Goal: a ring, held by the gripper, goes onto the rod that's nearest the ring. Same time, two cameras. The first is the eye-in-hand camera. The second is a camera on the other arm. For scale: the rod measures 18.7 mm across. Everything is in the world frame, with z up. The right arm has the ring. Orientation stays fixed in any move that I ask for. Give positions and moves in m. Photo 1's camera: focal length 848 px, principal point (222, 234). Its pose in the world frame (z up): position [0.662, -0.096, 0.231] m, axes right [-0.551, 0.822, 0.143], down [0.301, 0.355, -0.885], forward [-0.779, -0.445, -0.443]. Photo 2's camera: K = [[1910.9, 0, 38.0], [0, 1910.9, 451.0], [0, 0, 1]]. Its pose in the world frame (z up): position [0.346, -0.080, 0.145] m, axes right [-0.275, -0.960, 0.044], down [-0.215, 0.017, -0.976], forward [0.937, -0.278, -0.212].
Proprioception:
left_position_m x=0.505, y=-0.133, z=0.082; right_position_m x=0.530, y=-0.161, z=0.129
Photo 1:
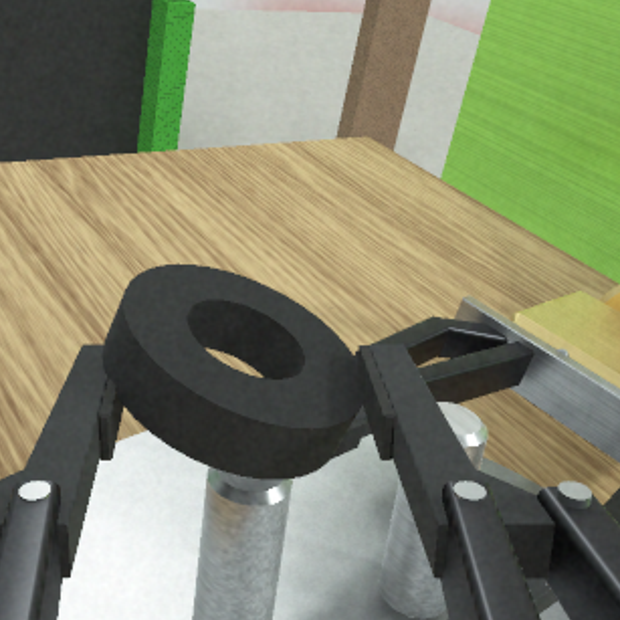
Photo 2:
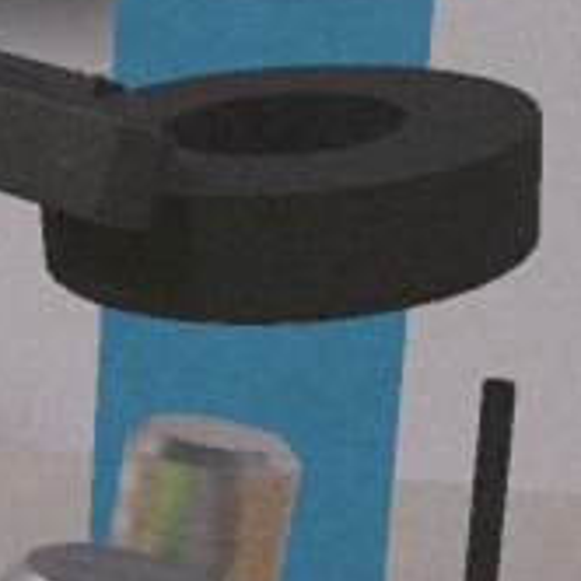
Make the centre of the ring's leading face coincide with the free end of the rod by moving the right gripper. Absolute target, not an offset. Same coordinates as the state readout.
x=0.526, y=-0.153, z=0.109
